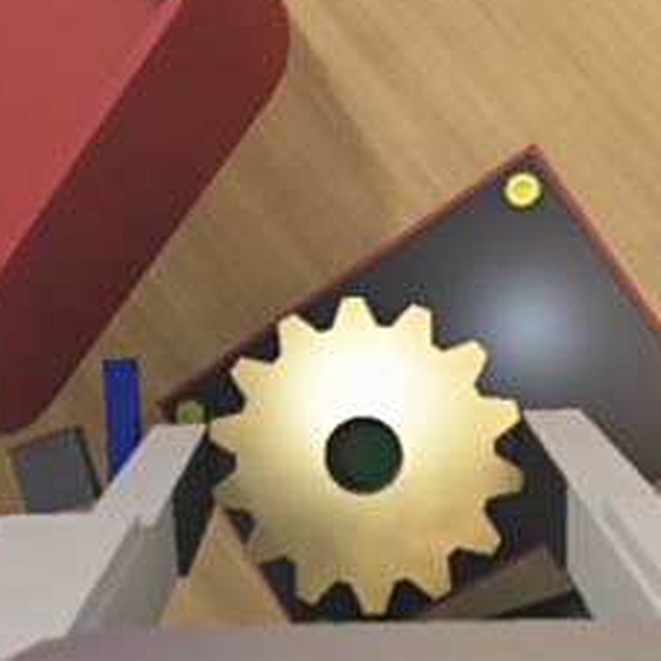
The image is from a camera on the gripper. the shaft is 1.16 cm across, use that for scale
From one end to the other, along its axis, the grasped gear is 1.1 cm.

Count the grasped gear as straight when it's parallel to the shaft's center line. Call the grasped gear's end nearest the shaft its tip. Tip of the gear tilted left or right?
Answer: Left

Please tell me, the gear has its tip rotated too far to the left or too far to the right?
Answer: Too far to the left.

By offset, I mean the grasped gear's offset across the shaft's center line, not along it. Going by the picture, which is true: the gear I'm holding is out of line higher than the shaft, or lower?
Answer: higher

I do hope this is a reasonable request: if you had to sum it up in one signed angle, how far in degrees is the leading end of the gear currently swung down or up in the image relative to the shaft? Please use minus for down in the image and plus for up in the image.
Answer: -4°

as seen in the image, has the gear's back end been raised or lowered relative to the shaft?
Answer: it's been raised.
